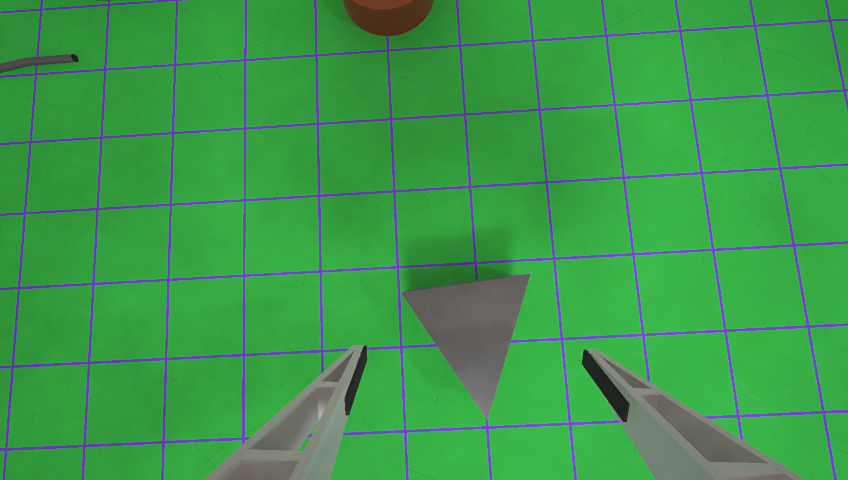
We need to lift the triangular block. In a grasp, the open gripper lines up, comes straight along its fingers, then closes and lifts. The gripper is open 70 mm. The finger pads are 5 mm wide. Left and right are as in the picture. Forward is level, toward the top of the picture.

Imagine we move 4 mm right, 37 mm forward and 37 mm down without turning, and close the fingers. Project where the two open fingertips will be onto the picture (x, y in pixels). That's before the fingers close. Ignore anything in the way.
(394, 250) and (551, 251)

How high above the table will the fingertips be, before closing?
24 mm

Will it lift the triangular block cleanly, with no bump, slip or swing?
No.
